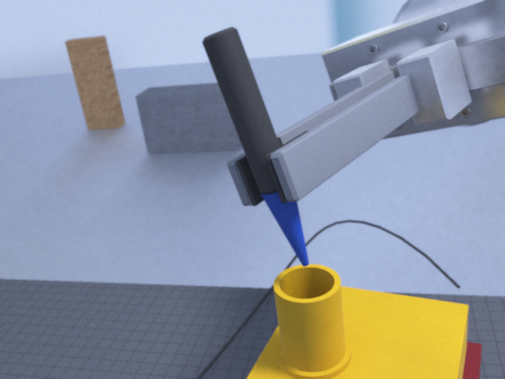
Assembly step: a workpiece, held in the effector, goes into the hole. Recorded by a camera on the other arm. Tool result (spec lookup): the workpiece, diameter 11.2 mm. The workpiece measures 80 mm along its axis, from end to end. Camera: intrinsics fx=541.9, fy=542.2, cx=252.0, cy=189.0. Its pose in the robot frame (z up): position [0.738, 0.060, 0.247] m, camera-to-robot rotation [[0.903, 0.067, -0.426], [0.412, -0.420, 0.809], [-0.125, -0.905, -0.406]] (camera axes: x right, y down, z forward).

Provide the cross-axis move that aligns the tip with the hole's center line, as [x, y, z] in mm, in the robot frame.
[-0.6, 0.8, 0.0]

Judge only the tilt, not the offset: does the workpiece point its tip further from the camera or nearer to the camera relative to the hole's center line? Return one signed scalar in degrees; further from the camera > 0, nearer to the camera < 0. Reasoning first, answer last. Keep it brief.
If it were straight, the workpiece would be seen about 58° from end-on
It's seen about 67° from end-on
Its rear end leans 67 - 58 = 9° further from the camera, so its tip points nearer to the camera
=> -9

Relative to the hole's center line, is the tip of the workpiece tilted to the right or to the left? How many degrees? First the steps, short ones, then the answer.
Tip at [305, 264]
50 mm back along its center line: [253, 125]
If it were straight, that would be at [291, 122]
The difference has a component of 39.3 px to the left
At about 3.27 px/mm, that's 39.3 / 3.27 = 12.0 mm
Its rear end leans asin(12.0 / 50) = 14° that way, so its tip points to the right
=> 14° right

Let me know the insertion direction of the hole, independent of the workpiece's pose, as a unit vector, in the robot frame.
[0.00, 0.00, -1.00]

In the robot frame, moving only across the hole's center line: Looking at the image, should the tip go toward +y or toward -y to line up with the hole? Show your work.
Move to the right ≈ -0.3 mm, along [0.92, 0.38, 0.00]
Move further from the camera ≈ 1.0 mm, along [-0.38, 0.92, 0.00]
y: -0.3 × 0.38 + 1.0 × 0.92 = 0.8 mm
=> +y
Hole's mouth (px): [306, 282]
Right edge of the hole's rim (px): [334, 279]
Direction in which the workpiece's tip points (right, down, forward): [0.35, 0.91, 0.23]
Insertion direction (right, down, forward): [0.12, 0.91, 0.41]
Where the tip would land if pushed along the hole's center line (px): [307, 283]
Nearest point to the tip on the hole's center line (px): [304, 263]
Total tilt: 17°
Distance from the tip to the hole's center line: 1.0 mm
